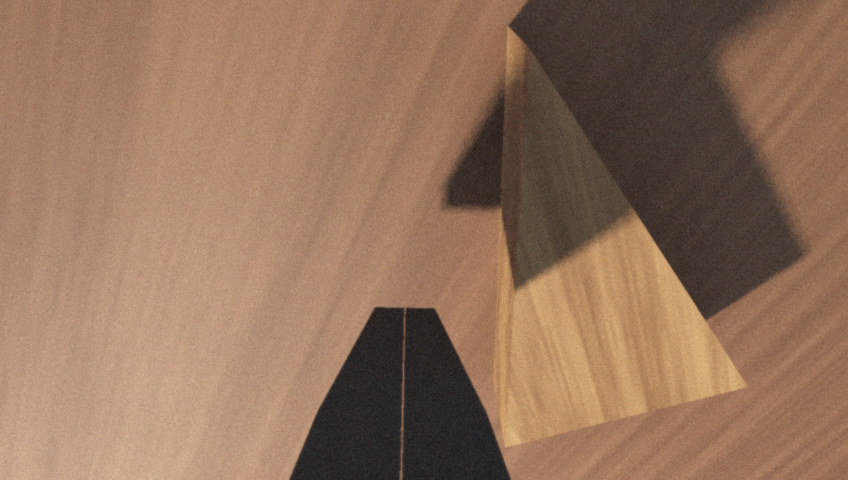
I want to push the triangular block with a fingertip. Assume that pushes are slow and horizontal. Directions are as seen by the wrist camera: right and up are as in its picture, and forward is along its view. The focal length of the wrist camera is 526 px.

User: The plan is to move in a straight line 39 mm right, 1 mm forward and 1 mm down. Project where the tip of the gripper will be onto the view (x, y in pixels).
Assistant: (585, 317)

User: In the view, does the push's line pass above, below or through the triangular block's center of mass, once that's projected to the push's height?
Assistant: Through it

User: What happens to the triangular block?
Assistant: It slides along with almost no turn.
